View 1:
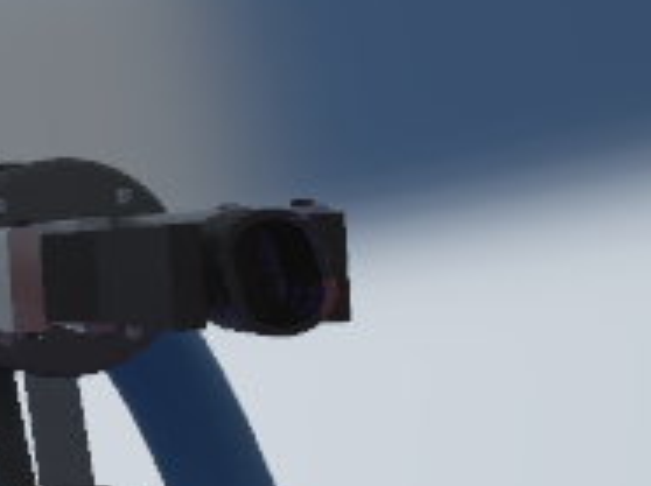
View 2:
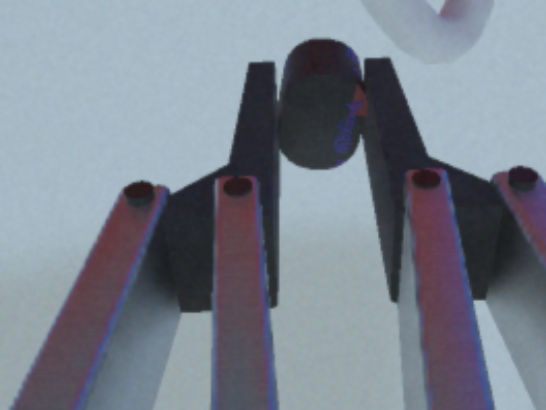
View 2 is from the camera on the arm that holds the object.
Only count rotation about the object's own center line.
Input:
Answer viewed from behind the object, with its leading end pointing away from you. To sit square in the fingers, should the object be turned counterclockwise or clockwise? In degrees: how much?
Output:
Counterclockwise, 12°
